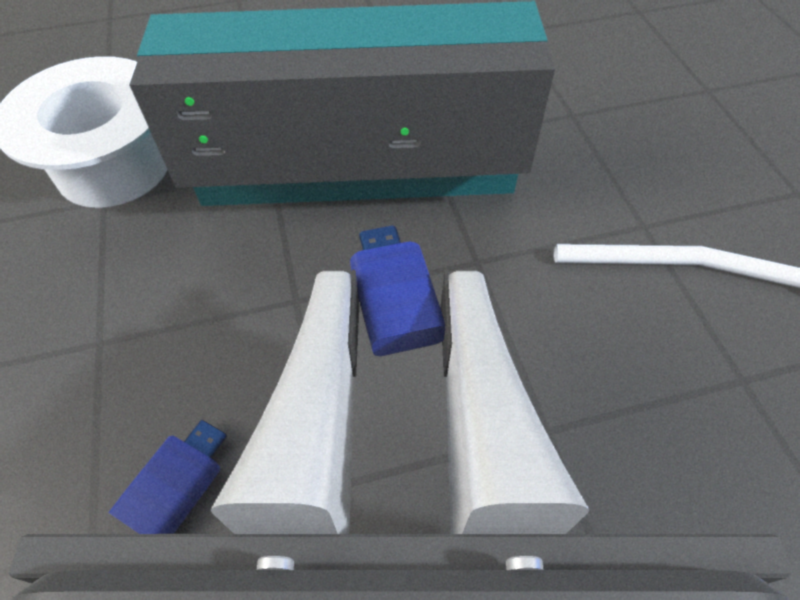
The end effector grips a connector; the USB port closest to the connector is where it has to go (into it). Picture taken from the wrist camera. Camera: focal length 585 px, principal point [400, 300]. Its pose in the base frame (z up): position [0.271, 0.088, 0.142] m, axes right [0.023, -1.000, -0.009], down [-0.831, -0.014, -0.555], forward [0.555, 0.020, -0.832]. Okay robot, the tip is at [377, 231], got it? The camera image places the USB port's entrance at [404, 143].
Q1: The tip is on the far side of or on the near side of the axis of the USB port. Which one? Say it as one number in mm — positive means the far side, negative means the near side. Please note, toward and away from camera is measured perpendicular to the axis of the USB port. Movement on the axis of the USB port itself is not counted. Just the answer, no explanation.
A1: -12.8

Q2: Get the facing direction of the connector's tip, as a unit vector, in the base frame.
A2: [0.97, 0.26, 0.00]

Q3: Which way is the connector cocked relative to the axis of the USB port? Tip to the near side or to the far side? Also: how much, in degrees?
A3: 0°

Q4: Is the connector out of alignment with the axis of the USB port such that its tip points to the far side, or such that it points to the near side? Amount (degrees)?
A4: 0°

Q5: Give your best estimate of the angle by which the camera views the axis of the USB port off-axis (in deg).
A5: 41°

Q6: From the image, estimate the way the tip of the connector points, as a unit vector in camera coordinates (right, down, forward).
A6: [-0.24, -0.81, 0.54]

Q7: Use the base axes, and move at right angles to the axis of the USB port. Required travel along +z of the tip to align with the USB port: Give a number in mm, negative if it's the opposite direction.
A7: -12.7

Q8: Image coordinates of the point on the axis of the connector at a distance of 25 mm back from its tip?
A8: [406, 328]

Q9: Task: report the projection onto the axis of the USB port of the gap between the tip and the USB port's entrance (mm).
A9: 41.6 mm

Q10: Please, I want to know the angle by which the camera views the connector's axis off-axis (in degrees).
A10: 50°

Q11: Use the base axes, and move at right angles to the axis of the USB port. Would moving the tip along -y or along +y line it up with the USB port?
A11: -y

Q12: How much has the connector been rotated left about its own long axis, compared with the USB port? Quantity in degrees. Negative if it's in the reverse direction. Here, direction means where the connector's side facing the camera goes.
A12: -1

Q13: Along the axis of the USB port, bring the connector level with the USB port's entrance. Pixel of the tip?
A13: [373, 106]
